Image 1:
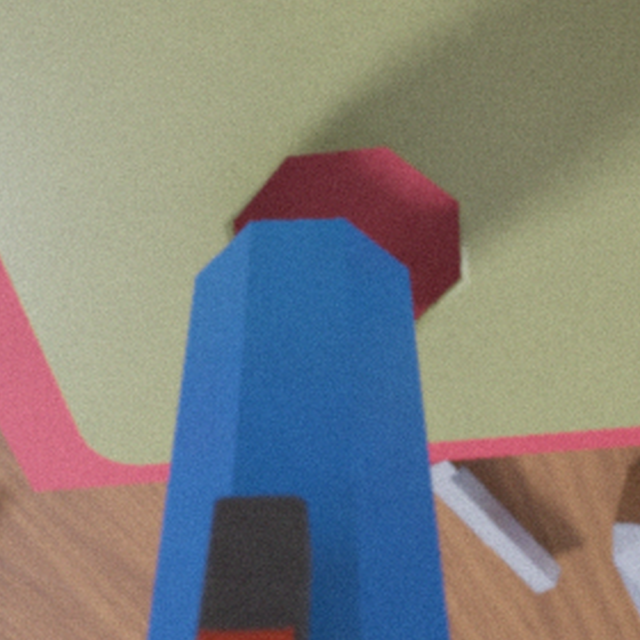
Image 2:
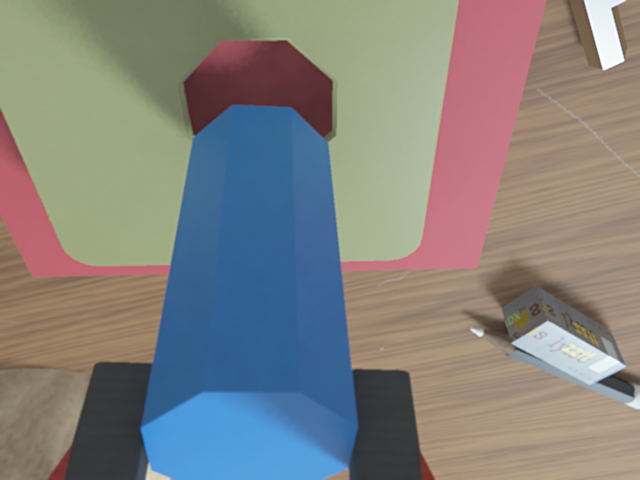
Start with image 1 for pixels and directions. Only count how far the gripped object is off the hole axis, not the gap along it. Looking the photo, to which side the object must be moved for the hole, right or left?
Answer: Right
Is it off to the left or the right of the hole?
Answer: left
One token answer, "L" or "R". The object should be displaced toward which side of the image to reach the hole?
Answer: R
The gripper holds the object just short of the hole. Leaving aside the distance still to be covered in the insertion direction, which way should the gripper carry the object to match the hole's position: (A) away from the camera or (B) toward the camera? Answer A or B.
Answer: B
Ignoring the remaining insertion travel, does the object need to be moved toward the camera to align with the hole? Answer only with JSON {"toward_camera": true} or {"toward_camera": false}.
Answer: {"toward_camera": true}
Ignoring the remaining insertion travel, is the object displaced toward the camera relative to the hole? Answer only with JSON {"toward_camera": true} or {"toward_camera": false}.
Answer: {"toward_camera": false}
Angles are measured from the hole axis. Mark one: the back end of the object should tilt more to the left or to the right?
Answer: left
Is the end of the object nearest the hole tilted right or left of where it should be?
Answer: left
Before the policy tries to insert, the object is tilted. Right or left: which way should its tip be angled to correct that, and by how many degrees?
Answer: Right, 2 degrees
